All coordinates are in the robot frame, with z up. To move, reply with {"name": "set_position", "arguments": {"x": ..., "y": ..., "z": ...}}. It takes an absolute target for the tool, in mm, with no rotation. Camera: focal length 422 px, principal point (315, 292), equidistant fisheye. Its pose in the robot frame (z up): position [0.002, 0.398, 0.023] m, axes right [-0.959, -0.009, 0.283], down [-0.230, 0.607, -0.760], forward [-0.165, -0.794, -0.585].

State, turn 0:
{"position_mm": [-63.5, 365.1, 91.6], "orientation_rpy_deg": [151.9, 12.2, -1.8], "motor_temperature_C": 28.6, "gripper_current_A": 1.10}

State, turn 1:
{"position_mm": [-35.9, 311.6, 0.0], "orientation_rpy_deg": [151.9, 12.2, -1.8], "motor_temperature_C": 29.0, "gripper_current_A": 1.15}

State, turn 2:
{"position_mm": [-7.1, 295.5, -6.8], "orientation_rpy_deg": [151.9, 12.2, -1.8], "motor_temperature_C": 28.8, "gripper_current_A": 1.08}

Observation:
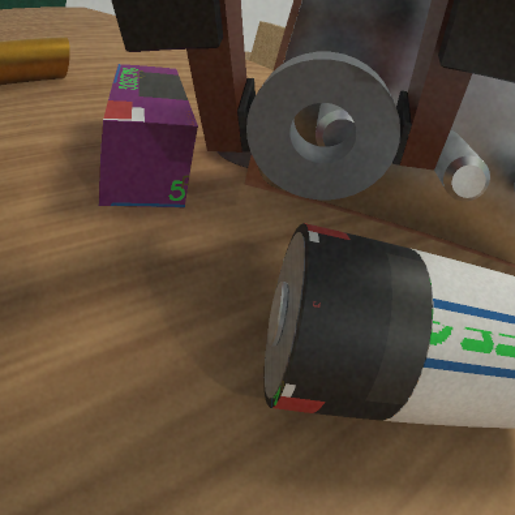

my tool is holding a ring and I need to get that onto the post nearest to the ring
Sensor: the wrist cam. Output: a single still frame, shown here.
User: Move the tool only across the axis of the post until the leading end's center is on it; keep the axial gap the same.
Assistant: {"name": "set_position", "arguments": {"x": -13.0, "y": 295.7, "z": -10.8}}
